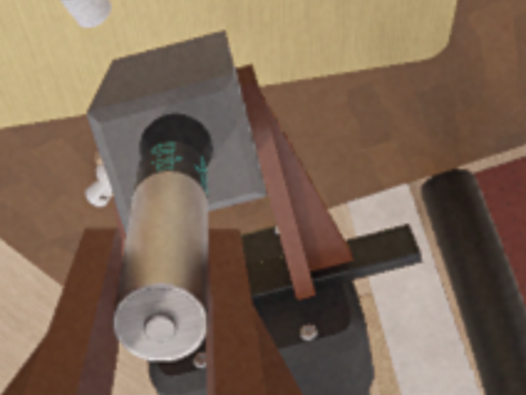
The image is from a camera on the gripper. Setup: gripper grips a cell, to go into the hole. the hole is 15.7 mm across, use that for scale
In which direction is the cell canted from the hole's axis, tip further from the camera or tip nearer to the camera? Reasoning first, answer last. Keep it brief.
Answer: If it were straight, the cell would be seen about 19° from end-on
It's seen about 27° from end-on
Its back end leans 27 - 19 = 8° further from the camera, so its tip points nearer to the camera
Final answer: nearer
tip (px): (172,172)
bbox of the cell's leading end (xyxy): [137, 140, 206, 202]
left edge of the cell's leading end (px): (137,169)
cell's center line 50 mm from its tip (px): (160,324)
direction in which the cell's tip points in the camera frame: [-0.04, -0.41, 0.91]
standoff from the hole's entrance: 6.8 mm
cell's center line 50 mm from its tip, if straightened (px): (162,283)
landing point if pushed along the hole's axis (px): (173,161)
